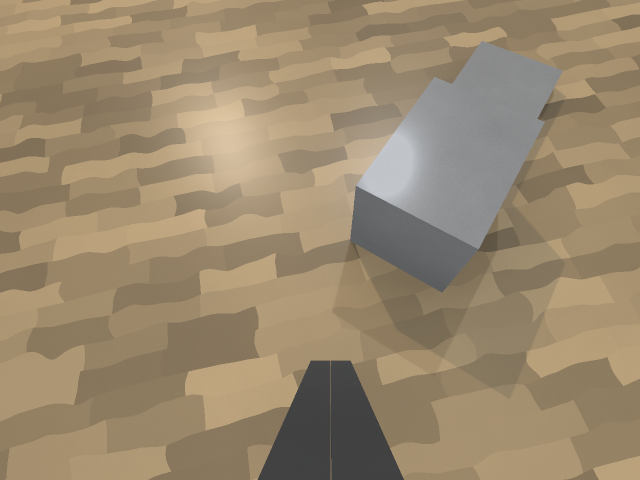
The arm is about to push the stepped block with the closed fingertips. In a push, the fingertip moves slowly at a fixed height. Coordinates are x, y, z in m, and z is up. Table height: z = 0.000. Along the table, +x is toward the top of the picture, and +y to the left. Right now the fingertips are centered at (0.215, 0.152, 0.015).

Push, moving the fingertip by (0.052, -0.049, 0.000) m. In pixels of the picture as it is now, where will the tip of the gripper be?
(451, 230)

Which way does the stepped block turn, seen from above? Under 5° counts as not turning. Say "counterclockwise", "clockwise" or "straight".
counterclockwise
